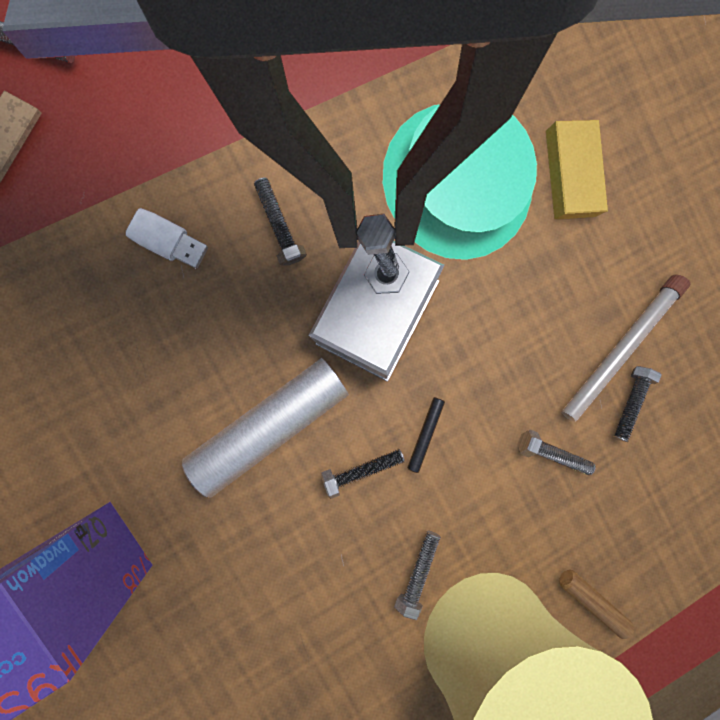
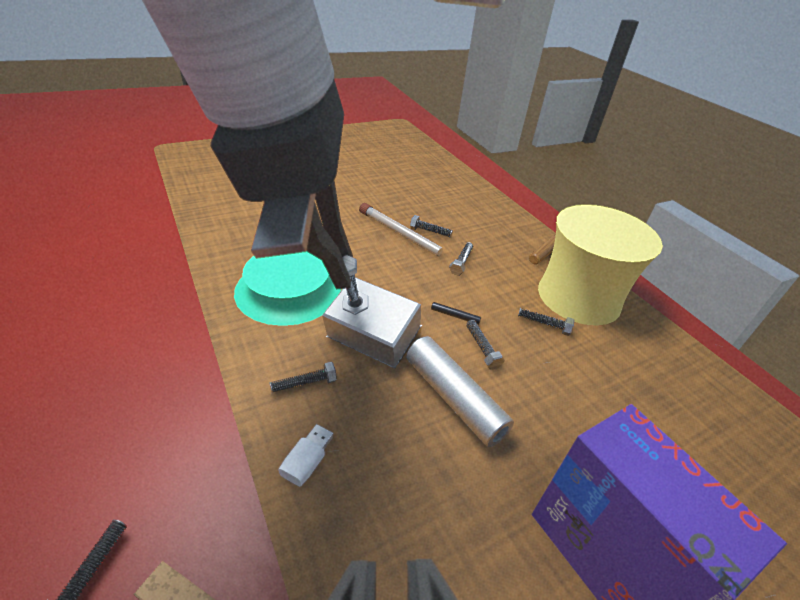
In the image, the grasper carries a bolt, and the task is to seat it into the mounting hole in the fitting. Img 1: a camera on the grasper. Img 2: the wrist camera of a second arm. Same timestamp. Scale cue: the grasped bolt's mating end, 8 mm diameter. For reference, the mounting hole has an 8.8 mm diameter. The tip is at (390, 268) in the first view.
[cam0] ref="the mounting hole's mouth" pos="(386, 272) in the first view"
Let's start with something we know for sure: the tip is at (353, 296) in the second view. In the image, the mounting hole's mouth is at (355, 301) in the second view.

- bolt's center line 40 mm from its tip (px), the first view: (375, 233)
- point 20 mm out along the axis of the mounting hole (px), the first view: (387, 257)
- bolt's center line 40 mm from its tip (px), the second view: (346, 265)
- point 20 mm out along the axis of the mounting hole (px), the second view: (352, 283)
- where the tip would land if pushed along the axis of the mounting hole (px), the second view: (354, 299)
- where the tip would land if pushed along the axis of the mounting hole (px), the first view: (390, 270)
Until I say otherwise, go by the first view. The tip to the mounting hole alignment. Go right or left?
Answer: left
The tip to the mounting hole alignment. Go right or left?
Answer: left
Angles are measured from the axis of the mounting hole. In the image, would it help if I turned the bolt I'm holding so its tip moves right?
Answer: No
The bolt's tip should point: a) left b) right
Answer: a
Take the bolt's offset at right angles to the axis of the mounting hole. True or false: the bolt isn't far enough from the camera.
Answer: False
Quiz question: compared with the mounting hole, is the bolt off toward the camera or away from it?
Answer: Away from it
